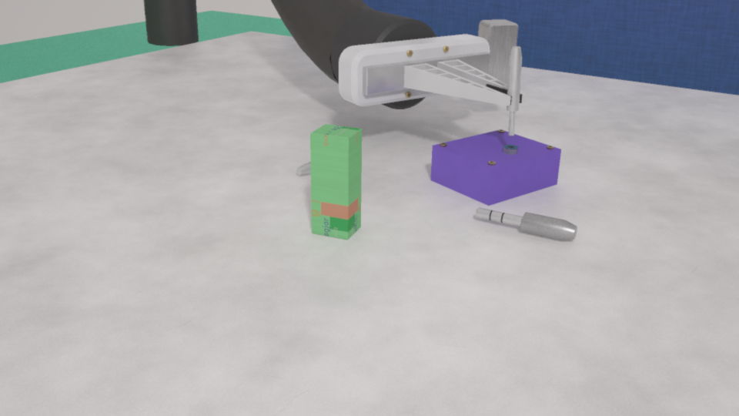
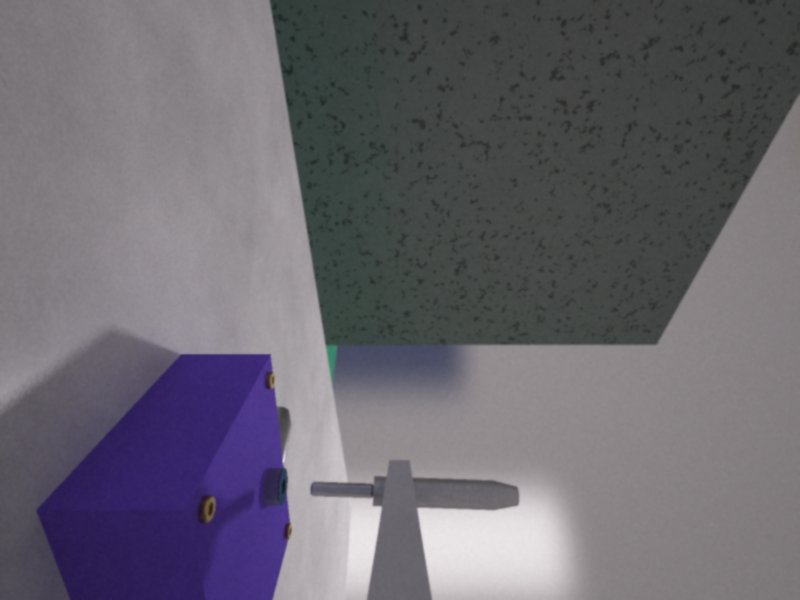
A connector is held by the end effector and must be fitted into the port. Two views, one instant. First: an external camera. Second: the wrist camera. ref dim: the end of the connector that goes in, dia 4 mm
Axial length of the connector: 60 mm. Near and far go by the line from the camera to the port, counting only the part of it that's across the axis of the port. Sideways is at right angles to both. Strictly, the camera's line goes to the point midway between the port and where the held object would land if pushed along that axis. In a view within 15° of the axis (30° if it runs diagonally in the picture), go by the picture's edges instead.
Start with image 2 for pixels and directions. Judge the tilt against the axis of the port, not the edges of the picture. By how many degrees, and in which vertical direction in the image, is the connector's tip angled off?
2° up
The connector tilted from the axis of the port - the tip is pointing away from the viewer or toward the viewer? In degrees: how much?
Toward, 1°
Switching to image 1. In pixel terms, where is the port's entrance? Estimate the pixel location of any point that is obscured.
(511, 146)
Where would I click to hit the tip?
(511, 135)
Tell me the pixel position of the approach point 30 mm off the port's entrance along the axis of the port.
(515, 103)
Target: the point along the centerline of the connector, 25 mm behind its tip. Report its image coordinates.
(513, 99)
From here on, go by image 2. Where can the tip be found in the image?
(311, 488)
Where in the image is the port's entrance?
(283, 486)
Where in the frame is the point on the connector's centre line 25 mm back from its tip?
(397, 491)
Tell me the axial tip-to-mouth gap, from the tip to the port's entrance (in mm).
8 mm
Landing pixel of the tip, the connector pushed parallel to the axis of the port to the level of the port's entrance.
(283, 488)
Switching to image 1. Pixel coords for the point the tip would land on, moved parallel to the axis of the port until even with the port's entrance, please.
(510, 146)
